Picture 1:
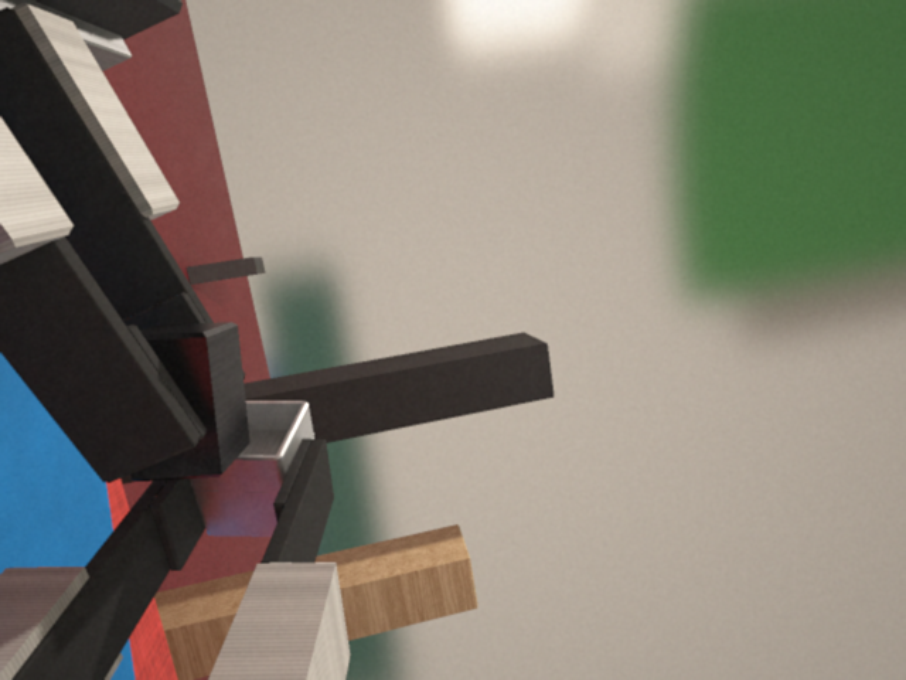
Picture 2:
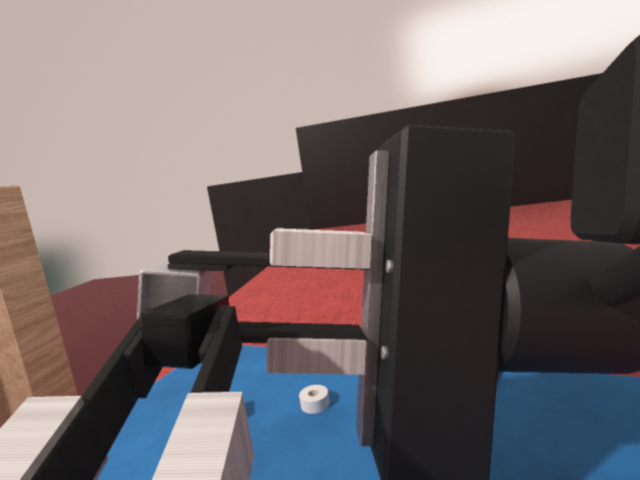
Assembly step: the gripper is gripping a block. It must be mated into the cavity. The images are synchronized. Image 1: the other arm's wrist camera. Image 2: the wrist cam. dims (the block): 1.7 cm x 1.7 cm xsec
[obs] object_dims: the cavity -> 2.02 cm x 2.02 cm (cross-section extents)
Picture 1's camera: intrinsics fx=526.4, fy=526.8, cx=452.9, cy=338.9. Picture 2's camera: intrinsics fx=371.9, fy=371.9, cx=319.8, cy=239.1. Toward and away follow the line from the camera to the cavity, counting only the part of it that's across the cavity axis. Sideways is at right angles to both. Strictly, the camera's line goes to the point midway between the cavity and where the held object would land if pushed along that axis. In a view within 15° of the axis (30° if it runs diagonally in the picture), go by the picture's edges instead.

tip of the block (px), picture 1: [195, 464]
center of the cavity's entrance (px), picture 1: [249, 427]
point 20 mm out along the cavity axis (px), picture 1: [230, 353]
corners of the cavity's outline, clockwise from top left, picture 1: [225, 402], [303, 403], [276, 455], [186, 454]
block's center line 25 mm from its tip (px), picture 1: [181, 345]
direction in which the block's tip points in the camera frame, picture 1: [0.04, 0.99, 0.16]
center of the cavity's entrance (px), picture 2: [168, 301]
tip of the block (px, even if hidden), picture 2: [210, 316]
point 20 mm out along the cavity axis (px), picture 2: [150, 315]
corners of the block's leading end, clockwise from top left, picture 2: [191, 296], [227, 296], [229, 336], [193, 334]
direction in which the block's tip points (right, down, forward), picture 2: [0.21, -0.08, 0.98]
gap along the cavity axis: 2.8 mm
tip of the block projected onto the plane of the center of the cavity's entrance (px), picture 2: [211, 314]
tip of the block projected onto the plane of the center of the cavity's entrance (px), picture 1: [199, 474]
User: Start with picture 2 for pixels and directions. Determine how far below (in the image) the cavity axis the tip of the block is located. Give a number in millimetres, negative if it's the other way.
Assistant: 5.6
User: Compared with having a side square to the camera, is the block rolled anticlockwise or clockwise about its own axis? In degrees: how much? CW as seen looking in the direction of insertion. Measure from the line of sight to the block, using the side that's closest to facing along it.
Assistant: clockwise, 28.1°
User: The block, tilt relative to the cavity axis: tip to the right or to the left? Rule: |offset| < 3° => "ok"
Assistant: right
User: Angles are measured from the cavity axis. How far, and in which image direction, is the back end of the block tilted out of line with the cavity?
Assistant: 18.2° to the left
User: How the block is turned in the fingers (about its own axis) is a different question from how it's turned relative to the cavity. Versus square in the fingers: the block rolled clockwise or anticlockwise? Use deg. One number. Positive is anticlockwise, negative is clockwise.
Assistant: -0.6
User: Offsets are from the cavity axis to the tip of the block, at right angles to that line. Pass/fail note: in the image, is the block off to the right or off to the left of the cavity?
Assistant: Off to the right
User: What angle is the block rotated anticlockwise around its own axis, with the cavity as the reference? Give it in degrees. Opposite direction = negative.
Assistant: 6.8
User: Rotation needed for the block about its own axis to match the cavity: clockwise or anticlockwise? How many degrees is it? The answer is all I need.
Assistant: clockwise, 6.8°
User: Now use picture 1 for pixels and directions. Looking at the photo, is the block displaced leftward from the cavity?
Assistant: Yes
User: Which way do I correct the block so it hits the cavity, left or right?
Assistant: right
